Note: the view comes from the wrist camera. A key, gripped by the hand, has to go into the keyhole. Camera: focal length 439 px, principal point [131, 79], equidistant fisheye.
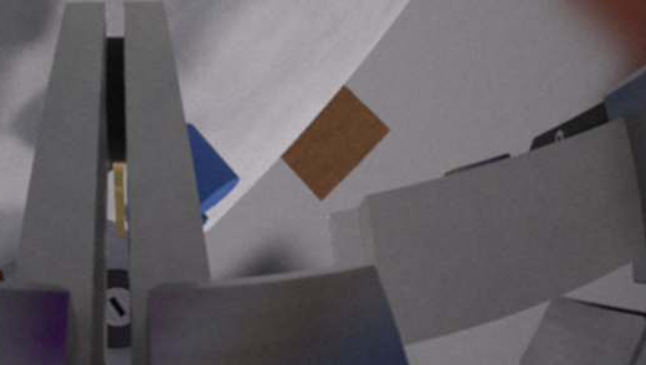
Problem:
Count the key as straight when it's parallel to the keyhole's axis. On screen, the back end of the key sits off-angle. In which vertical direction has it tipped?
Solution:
Up
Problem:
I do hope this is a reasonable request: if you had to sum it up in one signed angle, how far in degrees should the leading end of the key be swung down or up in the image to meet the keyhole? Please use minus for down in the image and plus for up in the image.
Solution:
+12°
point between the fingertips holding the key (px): [115, 55]
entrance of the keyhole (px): [117, 306]
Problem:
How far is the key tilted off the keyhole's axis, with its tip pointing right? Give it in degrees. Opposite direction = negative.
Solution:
6
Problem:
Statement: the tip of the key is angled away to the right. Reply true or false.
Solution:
true
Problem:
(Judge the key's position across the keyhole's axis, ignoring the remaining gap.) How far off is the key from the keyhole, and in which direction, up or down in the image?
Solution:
10.9 mm up
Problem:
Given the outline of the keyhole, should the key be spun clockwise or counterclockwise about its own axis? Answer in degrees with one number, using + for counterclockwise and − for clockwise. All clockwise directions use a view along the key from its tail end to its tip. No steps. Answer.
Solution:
34
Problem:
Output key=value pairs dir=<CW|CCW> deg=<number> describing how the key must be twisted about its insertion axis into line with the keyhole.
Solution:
dir=CCW deg=34
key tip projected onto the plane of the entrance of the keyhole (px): [111, 274]
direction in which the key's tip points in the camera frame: [0.00, 0.80, 0.60]
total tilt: 13 degrees
